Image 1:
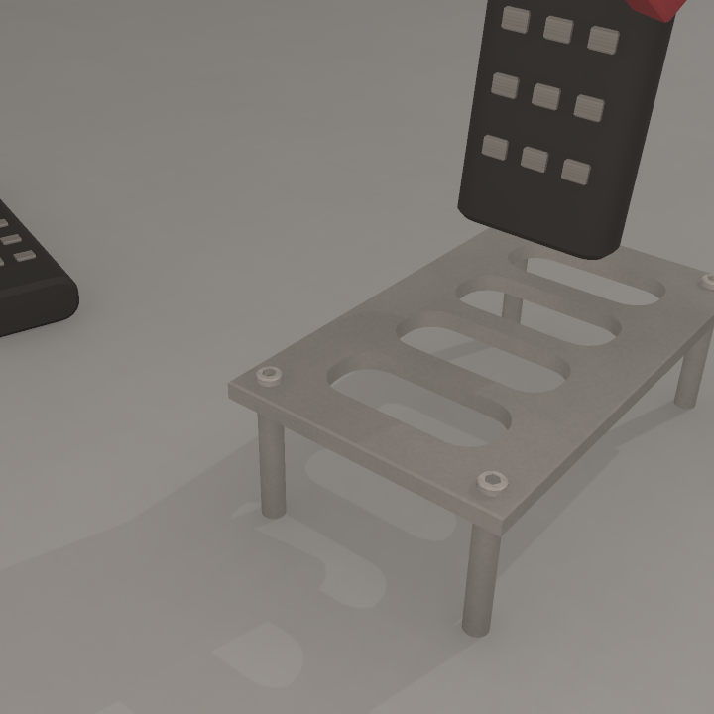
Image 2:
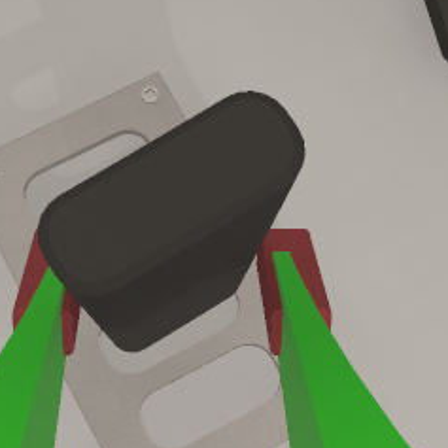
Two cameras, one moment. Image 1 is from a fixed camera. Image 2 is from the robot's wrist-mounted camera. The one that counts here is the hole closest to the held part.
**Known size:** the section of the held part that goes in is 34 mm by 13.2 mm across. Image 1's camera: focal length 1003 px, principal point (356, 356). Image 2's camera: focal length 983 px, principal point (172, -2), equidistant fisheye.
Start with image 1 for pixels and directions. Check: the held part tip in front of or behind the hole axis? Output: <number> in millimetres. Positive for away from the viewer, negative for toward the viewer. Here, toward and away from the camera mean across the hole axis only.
-1
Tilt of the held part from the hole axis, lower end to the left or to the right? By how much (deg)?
4° left
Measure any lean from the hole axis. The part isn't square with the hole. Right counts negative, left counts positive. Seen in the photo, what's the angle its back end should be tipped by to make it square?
4°
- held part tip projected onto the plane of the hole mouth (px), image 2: (171, 312)
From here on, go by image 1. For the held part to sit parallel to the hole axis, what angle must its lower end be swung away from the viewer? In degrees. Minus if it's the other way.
+1
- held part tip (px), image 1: (535, 231)
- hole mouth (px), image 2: (169, 321)
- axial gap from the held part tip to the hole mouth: 18 mm
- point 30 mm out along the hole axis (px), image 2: (171, 301)
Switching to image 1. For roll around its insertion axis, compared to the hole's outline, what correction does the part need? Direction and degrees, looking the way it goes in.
Clockwise 3°
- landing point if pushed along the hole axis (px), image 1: (525, 309)
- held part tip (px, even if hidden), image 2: (172, 300)
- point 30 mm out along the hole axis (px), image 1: (553, 175)
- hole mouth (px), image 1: (536, 308)
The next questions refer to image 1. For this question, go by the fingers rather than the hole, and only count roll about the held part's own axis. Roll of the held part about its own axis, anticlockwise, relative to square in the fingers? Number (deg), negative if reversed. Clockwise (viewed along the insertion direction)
+32
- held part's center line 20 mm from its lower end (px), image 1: (553, 135)
